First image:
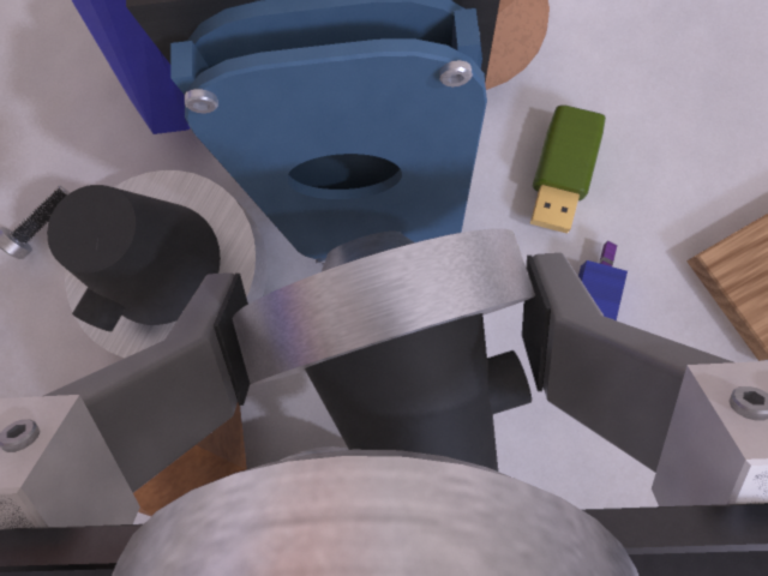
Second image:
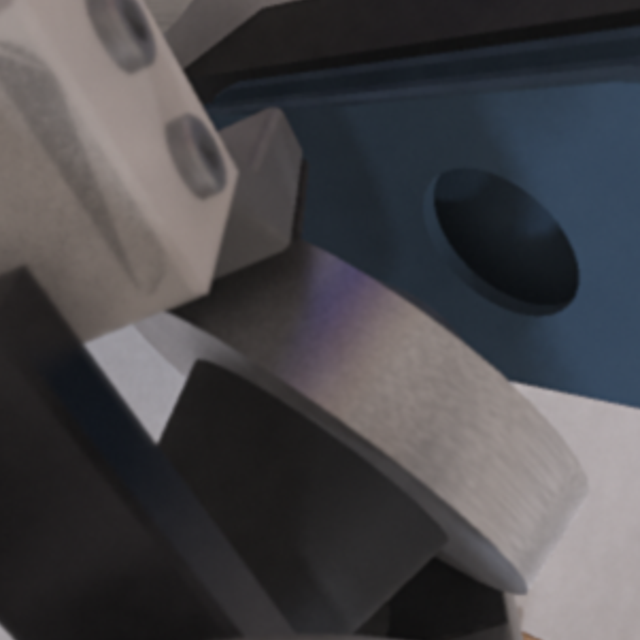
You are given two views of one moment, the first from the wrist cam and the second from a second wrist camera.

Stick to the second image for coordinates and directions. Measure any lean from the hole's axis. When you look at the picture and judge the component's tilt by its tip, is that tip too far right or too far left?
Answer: The tip is too far left.
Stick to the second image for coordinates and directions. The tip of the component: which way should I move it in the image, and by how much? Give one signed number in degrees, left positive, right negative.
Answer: -7.1°
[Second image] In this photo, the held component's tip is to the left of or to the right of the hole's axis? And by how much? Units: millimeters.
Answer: left, 1.5 mm
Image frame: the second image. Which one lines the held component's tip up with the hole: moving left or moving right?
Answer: right
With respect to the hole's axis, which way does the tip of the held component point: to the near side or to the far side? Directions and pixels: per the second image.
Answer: near side
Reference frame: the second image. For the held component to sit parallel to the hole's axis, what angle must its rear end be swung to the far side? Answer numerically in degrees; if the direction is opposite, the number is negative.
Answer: -11.9
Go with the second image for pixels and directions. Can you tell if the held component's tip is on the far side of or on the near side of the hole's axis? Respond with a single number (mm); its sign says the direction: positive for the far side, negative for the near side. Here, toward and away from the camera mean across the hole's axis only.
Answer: 6.0
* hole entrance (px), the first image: [344, 178]
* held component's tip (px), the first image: [364, 245]
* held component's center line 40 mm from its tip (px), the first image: [423, 436]
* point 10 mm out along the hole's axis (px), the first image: [347, 226]
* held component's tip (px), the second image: [413, 319]
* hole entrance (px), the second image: [497, 245]
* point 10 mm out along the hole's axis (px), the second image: [450, 296]
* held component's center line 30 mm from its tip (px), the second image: [272, 518]
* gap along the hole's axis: 12.4 mm
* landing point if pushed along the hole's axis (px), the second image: [470, 257]
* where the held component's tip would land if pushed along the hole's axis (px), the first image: [360, 188]
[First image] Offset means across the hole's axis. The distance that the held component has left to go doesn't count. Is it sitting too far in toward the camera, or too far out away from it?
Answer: Too far out away from it
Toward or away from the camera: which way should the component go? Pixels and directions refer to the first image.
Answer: Toward the camera
